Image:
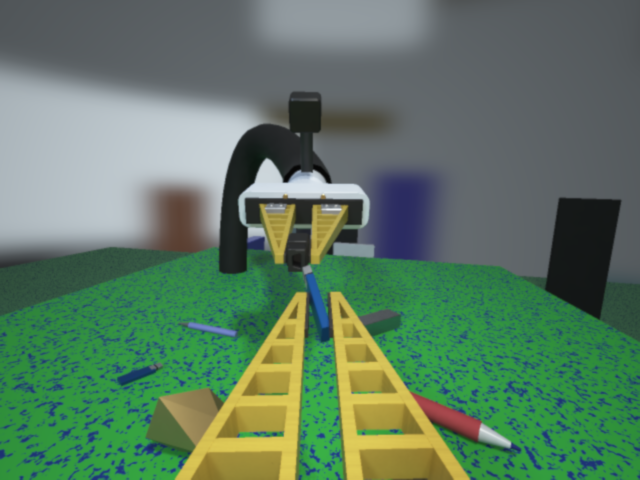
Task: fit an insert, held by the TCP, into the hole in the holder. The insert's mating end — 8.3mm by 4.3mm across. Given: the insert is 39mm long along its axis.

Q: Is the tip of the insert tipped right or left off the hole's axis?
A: left
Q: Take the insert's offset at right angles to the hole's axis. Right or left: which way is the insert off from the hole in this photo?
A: It's off to the right.
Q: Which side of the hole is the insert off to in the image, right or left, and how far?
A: Right, 5.7 mm
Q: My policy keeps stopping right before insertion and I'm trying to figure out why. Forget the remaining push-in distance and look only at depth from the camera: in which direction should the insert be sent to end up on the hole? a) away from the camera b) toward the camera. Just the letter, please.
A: b
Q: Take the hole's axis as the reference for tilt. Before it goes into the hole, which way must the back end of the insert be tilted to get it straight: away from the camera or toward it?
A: The back end must be tilted 21° toward the camera.
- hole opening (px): [296, 261]
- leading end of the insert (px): [306, 270]
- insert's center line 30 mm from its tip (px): [320, 317]
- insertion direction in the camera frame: [-0.01, -0.34, 0.94]
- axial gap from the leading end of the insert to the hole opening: 8.2 mm
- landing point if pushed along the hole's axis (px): [306, 264]
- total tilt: 26 deg
